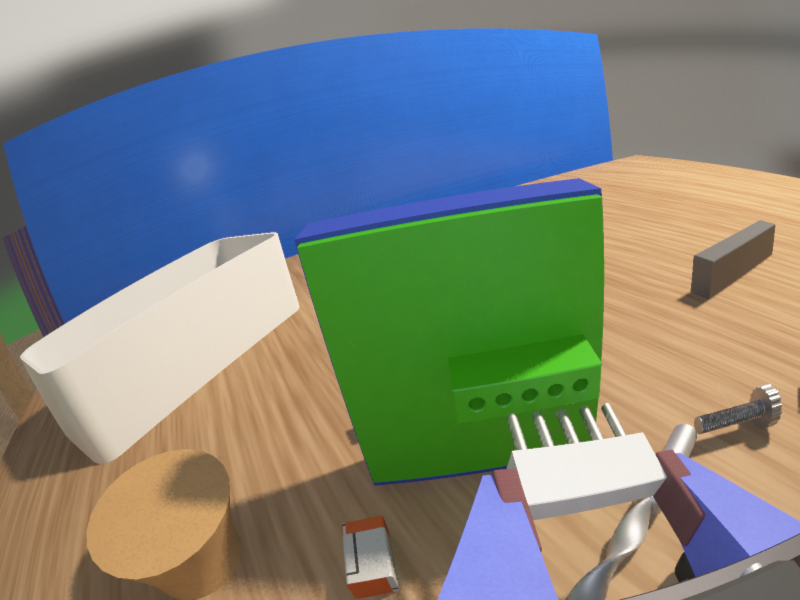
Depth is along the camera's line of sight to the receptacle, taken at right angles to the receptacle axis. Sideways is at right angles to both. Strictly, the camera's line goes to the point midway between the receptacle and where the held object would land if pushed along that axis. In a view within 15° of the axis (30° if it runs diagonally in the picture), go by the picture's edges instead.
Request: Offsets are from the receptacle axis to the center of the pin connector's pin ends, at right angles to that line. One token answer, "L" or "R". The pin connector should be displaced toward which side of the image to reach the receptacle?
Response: L

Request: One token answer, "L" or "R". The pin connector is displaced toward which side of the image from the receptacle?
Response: R

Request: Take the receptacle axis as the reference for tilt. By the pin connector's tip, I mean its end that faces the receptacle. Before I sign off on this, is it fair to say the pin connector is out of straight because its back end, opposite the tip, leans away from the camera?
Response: Yes

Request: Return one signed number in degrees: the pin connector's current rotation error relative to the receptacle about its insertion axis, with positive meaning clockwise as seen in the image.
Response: 11

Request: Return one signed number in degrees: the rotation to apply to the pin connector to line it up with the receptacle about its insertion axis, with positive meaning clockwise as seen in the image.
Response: -11

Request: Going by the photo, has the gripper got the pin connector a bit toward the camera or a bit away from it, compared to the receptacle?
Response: A bit away from the camera, 9.5 mm.

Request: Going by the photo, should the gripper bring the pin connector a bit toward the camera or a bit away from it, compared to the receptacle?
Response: A bit toward the camera, 9.5 mm.

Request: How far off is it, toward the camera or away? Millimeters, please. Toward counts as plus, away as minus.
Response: -9.5 mm
